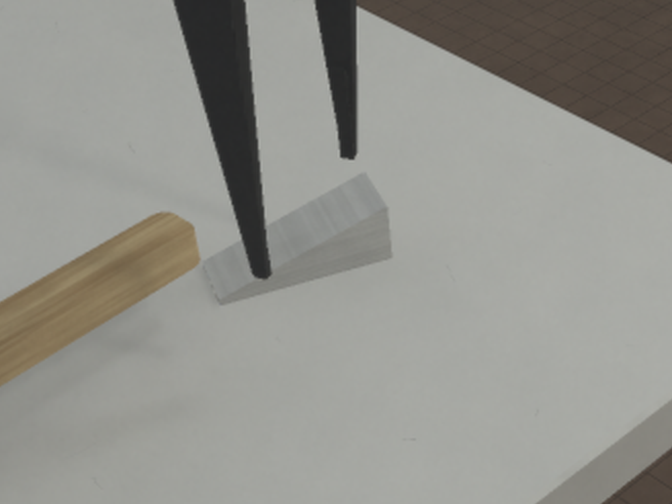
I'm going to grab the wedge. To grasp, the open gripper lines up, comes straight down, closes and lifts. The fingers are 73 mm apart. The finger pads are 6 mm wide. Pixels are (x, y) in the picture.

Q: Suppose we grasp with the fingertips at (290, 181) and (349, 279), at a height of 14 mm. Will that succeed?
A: Yes.
